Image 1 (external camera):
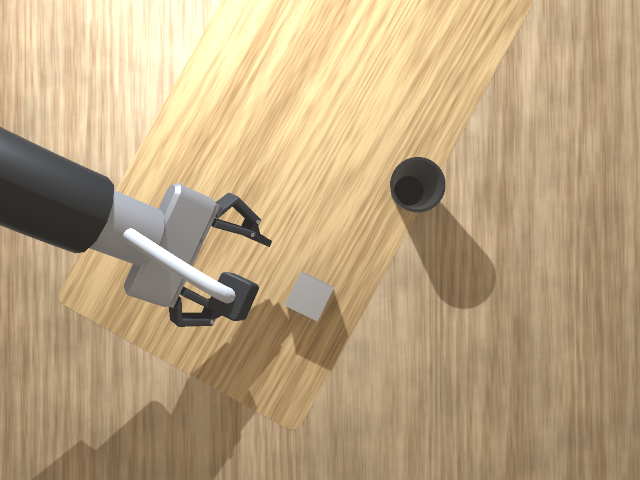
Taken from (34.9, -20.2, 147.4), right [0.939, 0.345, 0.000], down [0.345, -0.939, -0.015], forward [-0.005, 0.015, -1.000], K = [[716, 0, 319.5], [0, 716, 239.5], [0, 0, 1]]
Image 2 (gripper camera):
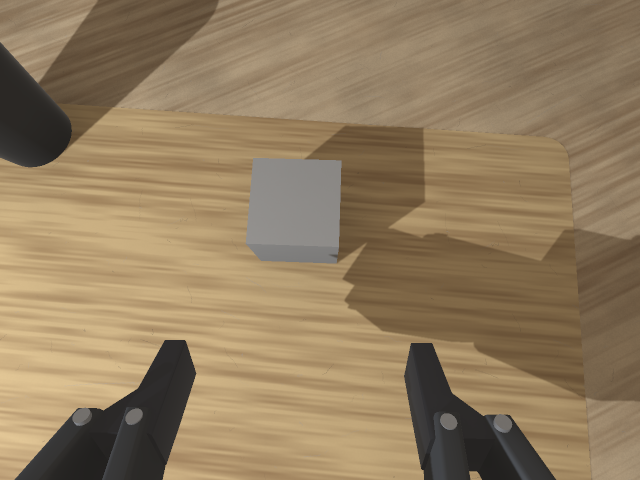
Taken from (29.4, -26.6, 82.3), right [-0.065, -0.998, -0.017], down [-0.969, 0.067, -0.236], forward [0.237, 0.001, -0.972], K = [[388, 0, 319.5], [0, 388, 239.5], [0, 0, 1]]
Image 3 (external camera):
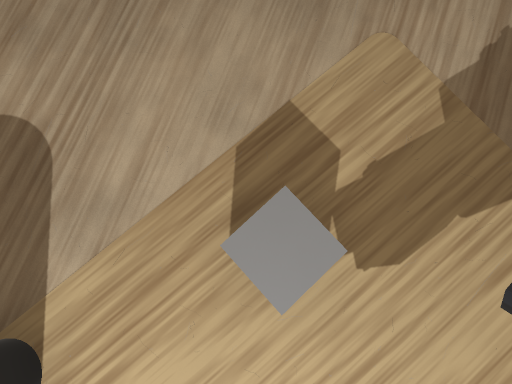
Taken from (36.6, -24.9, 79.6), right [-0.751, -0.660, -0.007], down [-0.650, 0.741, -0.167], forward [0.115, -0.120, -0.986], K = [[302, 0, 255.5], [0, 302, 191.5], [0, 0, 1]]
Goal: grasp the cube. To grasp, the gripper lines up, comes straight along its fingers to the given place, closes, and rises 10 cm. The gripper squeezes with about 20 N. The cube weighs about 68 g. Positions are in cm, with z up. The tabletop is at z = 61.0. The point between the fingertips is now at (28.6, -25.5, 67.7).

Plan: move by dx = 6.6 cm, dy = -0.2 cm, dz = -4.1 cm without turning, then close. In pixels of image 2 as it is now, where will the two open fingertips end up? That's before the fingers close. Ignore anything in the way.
(225, 217) and (379, 218)

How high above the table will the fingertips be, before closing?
2.6 cm

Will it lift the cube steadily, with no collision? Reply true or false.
true

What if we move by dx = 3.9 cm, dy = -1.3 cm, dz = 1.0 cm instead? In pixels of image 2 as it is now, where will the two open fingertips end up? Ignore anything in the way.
(219, 245) and (437, 247)

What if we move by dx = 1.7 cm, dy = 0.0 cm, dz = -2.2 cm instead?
(209, 312) and (392, 314)

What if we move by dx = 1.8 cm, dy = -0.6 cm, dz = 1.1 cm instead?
(199, 305) and (426, 307)

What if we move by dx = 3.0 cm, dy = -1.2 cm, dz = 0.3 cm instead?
(222, 271) and (432, 273)

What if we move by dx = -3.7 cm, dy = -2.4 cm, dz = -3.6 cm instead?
(273, 438) and (455, 441)

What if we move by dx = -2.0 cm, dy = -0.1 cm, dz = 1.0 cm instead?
(182, 423) and (422, 427)

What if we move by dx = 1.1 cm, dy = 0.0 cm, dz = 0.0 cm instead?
(191, 327) and (403, 329)
